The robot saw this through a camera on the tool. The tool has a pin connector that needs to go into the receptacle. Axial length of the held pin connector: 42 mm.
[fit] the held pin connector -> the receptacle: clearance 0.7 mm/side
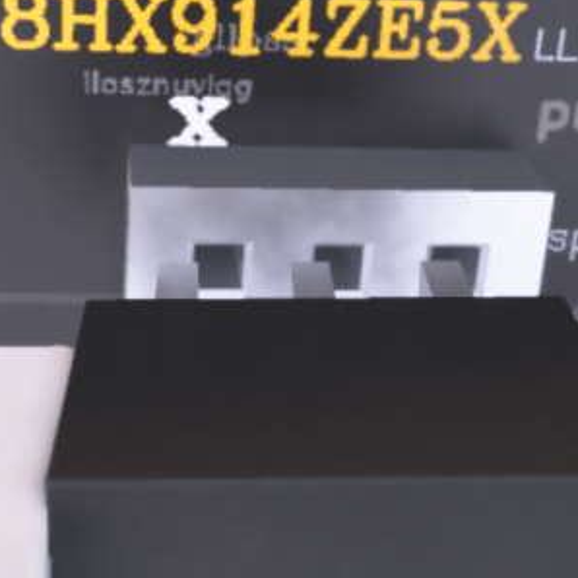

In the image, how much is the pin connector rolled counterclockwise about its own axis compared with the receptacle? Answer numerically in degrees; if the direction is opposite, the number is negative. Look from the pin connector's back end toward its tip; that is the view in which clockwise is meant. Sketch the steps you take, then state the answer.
Across its tip, its midline runs from (160, 339) to (454, 336)
Matched to the receptacle, that would run from (160, 331) to (453, 344)
So it's rolled about 3° counterclockwise
Answer: 3
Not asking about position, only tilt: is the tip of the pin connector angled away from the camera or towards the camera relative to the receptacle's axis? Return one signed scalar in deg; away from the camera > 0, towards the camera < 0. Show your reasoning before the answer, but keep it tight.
If it were straight, the pin connector would be seen about 32° from end-on
It's seen about 28° from end-on
Its back end leans 32 - 28 = 4° towards the camera, so its tip points away from the camera
Answer: 4
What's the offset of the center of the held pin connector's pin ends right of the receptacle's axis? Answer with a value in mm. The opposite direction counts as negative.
-2.8
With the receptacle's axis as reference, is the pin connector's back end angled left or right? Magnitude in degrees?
Left, 4°
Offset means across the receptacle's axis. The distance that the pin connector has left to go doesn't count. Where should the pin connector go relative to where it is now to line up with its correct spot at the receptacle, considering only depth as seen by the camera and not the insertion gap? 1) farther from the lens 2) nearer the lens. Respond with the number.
1
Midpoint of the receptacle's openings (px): (333, 324)
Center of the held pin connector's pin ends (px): (307, 338)
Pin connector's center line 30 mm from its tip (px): (336, 536)
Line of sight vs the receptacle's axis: 31°
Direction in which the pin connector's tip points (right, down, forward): [-0.01, -0.31, 0.95]
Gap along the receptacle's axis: 8.5 mm
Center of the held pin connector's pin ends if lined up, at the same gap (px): (348, 369)
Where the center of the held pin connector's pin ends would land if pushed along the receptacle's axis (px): (295, 294)
